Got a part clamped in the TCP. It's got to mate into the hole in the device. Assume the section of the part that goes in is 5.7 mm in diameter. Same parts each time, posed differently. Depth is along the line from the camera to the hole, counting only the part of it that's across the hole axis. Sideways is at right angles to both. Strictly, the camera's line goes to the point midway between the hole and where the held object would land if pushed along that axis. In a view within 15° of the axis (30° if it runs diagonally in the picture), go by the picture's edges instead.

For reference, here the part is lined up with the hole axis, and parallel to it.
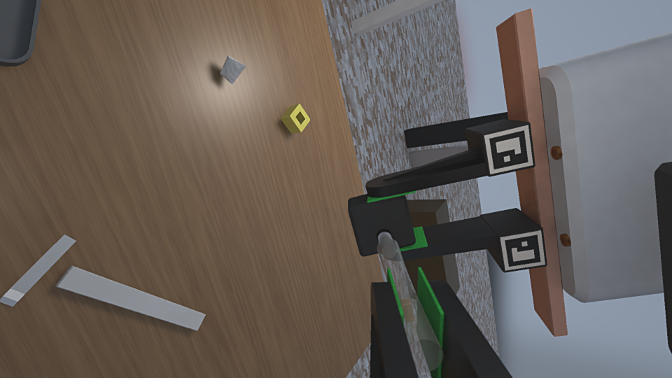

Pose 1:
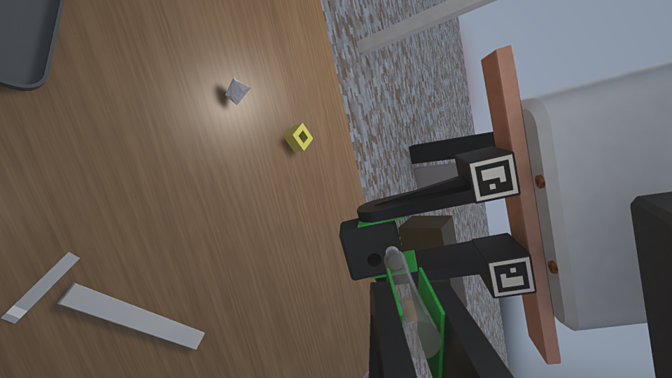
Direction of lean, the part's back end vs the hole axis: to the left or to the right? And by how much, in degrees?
left, 1 degree
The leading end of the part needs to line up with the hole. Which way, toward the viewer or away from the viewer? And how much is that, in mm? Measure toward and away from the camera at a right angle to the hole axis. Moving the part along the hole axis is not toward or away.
away, 2.4 mm
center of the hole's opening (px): [374, 260]
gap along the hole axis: 2.2 mm

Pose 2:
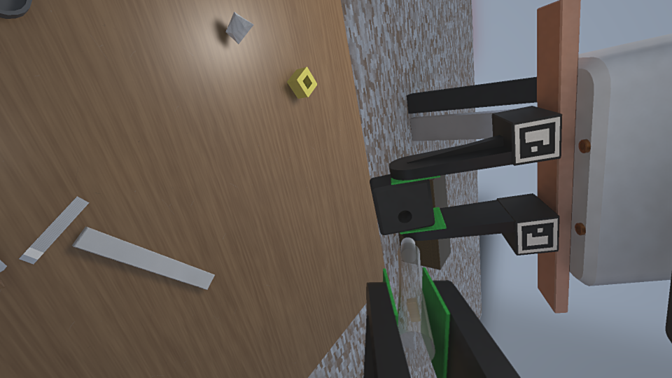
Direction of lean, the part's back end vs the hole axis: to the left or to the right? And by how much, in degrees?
left, 6 degrees
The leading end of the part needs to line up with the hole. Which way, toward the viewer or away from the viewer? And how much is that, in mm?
toward, 6.7 mm
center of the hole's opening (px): [405, 216]
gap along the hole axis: 10.7 mm

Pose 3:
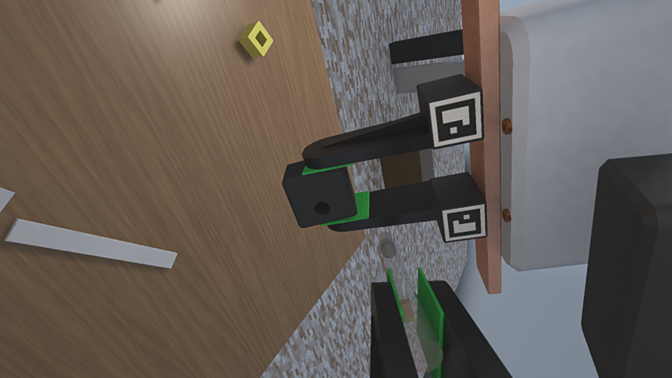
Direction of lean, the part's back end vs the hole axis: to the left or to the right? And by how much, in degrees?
left, 1 degree
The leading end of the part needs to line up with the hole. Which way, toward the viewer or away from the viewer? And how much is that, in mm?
toward, 17.5 mm
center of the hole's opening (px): [322, 208]
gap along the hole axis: 1.6 mm
